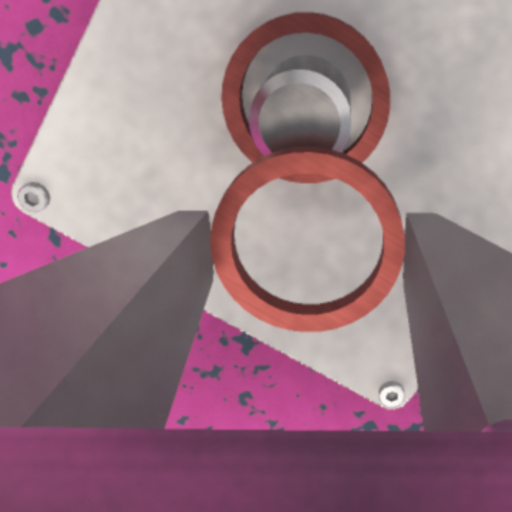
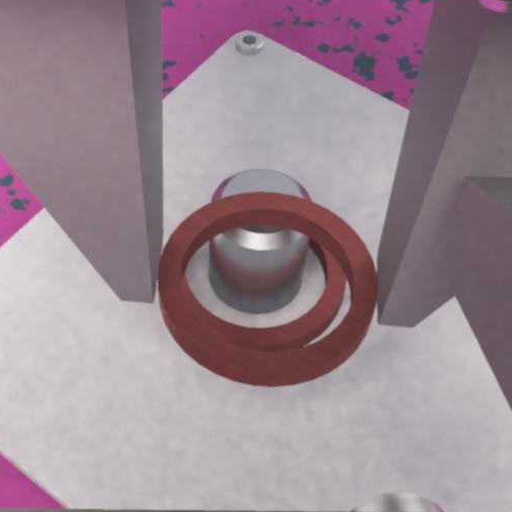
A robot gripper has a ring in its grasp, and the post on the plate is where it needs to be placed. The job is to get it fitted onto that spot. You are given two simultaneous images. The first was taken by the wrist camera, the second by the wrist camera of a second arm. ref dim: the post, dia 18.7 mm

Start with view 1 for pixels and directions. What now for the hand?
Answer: Move the ring 6 mm left and 20 mm closer to the camera. Then slide it straight on.
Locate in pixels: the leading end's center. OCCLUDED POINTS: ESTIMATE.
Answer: [308, 237]
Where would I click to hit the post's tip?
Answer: [299, 124]
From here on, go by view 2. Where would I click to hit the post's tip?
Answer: [262, 201]
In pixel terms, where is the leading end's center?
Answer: [265, 292]
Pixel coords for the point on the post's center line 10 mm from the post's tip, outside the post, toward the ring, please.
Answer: [265, 165]
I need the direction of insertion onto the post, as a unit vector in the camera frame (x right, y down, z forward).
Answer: [0.04, 0.60, 0.80]
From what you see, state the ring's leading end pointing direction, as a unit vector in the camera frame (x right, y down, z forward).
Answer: [0.04, 0.61, 0.79]
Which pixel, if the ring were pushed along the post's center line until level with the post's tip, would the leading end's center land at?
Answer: [264, 300]
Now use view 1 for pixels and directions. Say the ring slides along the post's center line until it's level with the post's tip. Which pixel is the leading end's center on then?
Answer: [309, 233]
